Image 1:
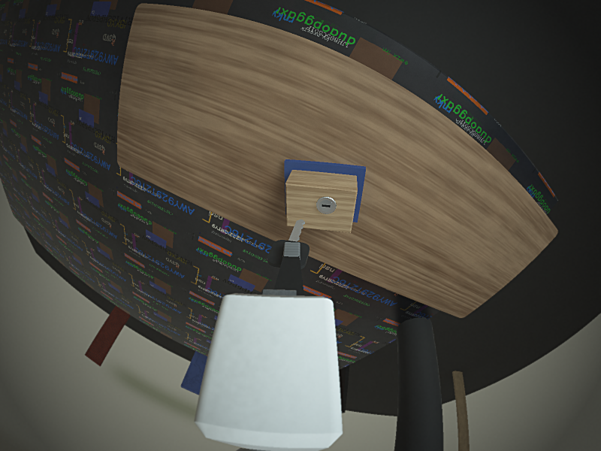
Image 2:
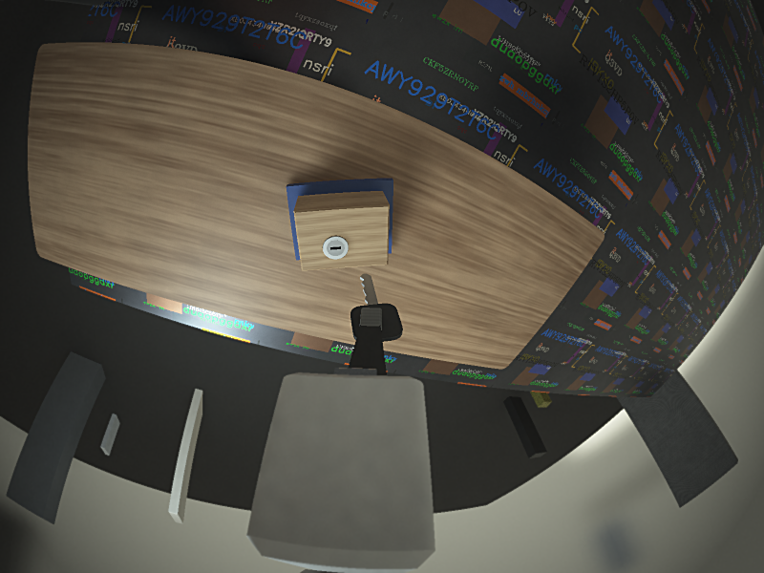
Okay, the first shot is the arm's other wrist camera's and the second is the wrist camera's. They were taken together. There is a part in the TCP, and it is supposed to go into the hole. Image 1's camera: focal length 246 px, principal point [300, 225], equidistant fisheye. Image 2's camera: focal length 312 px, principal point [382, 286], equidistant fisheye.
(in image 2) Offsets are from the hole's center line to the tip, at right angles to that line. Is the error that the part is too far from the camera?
Yes
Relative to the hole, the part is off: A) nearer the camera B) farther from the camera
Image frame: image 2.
B
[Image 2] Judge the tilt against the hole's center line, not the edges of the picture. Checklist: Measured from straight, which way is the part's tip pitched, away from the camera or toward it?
The tip is pitched 3° toward the camera.
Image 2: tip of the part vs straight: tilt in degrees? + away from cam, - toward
-3°
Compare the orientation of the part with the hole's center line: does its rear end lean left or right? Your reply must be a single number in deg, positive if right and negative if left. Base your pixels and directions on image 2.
2
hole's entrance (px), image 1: [326, 205]
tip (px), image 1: [301, 220]
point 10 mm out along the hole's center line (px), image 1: [325, 211]
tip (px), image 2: [364, 274]
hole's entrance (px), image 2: [335, 248]
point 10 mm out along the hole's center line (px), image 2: [335, 254]
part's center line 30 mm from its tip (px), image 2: [371, 303]
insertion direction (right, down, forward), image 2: [-0.15, -0.58, 0.80]
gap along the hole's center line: 34.2 mm
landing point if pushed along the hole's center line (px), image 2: [360, 250]
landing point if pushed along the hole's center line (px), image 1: [307, 200]
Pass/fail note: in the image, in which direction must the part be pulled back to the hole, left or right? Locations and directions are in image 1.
Right
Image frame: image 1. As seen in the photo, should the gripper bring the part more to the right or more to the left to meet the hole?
It should bring it more to the right.
